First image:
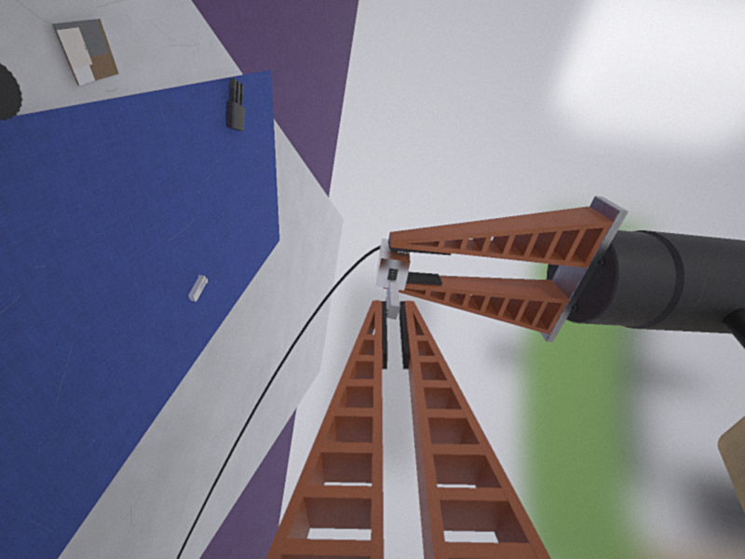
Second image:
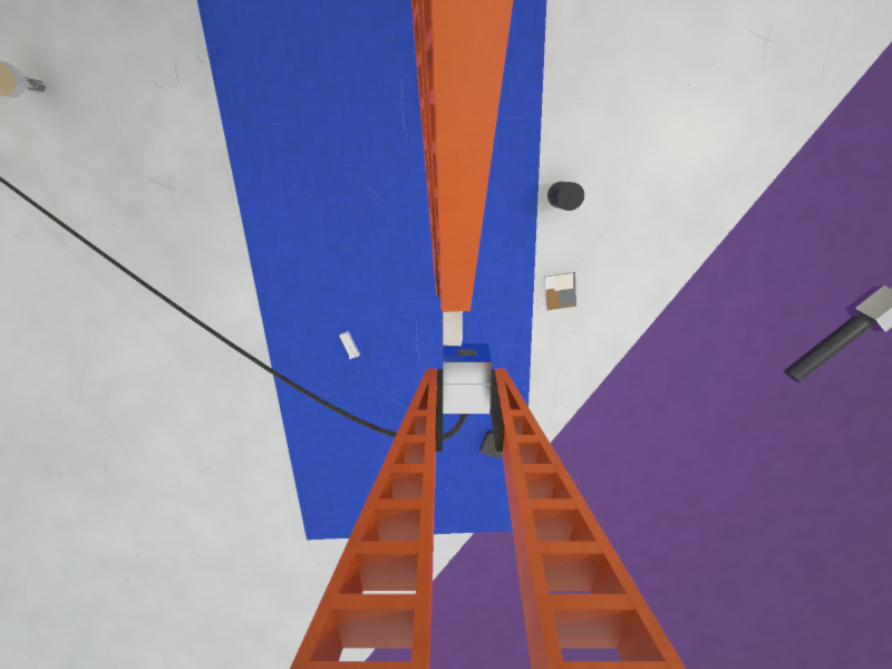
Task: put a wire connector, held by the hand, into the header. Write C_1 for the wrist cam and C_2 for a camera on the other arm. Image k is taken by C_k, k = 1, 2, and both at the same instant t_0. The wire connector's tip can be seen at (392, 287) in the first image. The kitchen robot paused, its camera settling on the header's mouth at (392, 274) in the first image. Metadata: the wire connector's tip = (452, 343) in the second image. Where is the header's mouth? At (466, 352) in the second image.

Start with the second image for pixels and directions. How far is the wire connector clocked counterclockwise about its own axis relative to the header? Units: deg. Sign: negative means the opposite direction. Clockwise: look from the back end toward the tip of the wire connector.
-6
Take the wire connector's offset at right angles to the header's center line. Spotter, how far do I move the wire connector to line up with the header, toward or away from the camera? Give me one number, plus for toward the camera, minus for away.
-0.9 mm
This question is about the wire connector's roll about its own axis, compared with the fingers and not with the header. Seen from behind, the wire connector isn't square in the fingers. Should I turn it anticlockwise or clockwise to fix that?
anticlockwise
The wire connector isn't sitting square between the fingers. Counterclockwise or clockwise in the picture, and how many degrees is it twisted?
Clockwise, 14°
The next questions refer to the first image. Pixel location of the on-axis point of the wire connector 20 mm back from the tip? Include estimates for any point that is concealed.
(393, 310)
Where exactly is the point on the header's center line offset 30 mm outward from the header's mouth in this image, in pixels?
(392, 308)
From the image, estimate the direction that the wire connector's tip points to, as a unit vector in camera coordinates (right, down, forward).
[0.02, -0.54, 0.84]
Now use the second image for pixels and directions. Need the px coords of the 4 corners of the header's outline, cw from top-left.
(456, 349), (475, 349), (476, 355), (457, 355)
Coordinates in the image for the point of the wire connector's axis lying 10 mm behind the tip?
(452, 320)
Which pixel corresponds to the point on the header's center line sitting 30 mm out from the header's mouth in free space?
(468, 280)
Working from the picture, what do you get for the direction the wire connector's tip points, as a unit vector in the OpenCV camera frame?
[0.00, 0.90, 0.43]
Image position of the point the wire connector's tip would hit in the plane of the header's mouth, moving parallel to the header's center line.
(452, 353)
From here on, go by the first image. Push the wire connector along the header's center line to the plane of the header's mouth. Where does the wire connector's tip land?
(392, 283)
